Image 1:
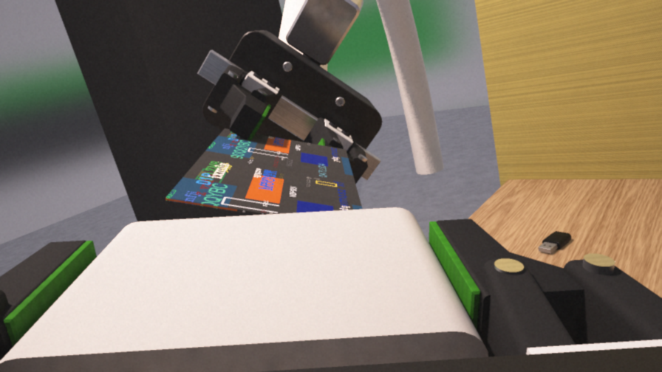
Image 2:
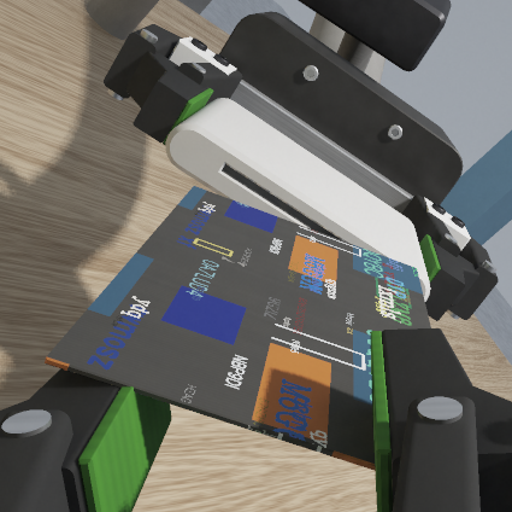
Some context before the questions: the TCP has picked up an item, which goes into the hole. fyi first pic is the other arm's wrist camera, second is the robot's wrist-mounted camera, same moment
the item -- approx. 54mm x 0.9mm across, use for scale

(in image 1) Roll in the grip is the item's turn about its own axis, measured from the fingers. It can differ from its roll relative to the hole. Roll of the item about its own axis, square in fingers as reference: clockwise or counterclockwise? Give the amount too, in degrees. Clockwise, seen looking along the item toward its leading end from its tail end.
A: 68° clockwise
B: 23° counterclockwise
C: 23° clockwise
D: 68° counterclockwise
C
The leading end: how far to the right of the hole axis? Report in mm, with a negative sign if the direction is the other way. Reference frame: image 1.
3.7
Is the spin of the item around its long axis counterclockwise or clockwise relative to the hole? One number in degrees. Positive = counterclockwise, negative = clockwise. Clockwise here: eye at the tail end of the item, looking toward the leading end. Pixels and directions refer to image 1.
13
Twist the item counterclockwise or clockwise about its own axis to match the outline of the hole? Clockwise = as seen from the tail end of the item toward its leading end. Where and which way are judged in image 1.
clockwise
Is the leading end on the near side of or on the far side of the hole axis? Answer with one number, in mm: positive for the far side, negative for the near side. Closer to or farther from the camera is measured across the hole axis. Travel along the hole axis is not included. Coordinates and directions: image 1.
-2.2
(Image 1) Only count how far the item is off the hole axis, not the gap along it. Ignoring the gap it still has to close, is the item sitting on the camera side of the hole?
Yes
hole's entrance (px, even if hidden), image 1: (249, 232)
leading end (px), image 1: (269, 215)
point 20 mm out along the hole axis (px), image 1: (258, 203)
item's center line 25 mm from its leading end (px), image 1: (275, 184)
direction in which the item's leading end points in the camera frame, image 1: [0.04, 0.33, -0.94]
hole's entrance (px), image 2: (321, 232)
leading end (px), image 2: (307, 229)
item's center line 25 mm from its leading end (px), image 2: (300, 265)
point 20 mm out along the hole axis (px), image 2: (318, 258)
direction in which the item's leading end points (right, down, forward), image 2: [-0.02, -0.34, 0.94]
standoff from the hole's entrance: 8.3 mm
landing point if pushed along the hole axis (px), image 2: (309, 219)
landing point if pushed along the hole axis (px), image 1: (266, 228)
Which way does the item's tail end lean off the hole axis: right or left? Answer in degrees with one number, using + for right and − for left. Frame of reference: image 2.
0
